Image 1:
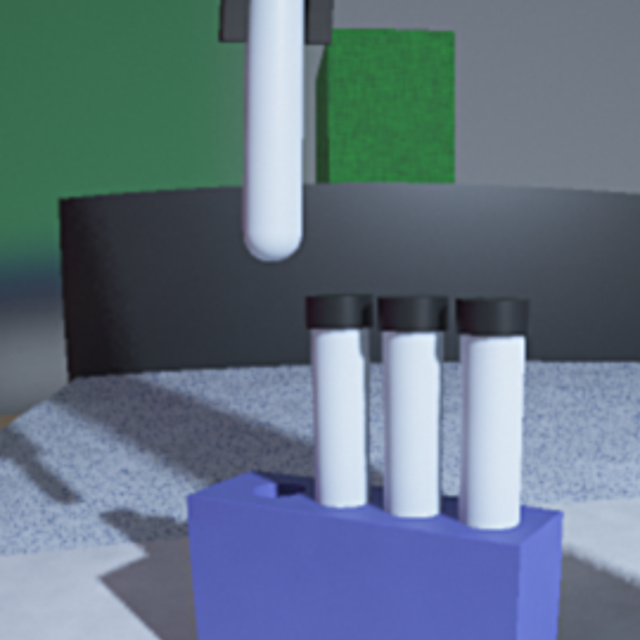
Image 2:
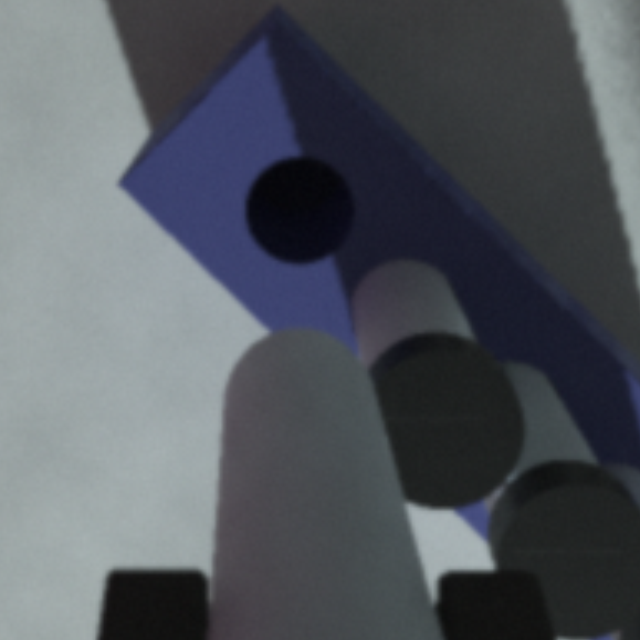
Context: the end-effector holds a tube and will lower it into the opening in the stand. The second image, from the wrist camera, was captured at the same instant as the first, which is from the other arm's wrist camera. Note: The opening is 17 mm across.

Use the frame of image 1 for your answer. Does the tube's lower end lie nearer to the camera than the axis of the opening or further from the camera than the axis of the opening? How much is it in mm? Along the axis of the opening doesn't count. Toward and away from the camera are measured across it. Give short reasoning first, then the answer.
Tip at (272, 260), opening at (278, 489)
Gap along the axis ≈ 69.6 mm
Pushed straight in, it lands at (279, 496)
Its miss has a component of 6.6 px nearer to the camera
Scale that way ≈ 0.85 px/mm
Offset = 6.6 / 0.85 = 7.8 mm
Answer: 7.8 mm nearer
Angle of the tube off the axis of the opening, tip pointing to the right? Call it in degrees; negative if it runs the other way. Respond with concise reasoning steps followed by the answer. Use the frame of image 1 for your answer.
Tip at (272, 260)
50 mm back along its center line: (273, 89)
If it were straight, that would be at (270, 89)
The difference has a component of 2.7 px to the right
At about 3.56 px/mm, that's 2.7 / 3.56 = 0.8 mm
Its back end leans asin(0.8 / 50) = 1° that way, so its tip points to the left
Answer: -1
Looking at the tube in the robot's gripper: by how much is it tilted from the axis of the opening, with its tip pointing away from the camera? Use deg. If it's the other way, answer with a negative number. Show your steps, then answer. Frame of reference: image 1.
If it were straight, the tube would be seen about 90° from end-on
It's seen about 91° from end-on
Its back end leans 91 - 90 = 1° further from the camera, so its tip points nearer to the camera
Answer: -1
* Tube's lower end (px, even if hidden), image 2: (297, 384)
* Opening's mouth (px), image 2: (299, 210)
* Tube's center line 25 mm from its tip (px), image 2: (304, 453)
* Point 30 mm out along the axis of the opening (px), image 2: (301, 248)
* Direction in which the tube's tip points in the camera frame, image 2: [0.01, -0.10, 0.99]
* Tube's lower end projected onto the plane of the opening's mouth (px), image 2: (292, 259)
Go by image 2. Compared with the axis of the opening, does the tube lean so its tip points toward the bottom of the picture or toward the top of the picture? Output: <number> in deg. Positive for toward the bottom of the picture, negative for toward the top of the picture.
1
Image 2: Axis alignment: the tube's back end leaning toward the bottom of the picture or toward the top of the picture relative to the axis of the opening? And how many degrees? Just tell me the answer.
1 deg up
